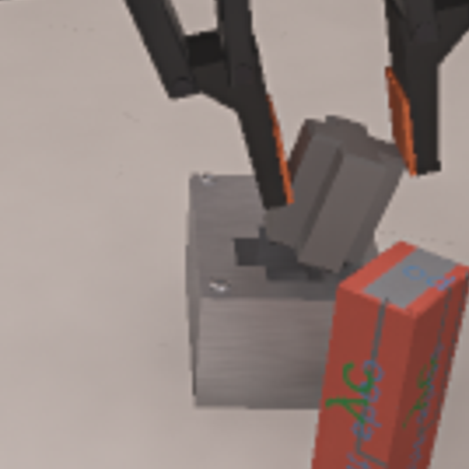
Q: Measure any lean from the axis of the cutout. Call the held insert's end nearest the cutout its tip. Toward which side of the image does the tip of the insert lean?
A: Left
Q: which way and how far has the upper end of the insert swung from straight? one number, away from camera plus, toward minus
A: +4°
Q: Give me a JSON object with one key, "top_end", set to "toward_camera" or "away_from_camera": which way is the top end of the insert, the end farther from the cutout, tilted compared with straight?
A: {"top_end": "away_from_camera"}
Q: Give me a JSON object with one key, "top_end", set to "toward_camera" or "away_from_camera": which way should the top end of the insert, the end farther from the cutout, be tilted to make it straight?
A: {"top_end": "toward_camera"}
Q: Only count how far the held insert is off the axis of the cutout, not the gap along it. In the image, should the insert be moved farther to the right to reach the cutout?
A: No
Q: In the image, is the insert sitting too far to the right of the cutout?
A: Yes
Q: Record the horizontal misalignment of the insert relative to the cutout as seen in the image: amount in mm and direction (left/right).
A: 5.3 mm right
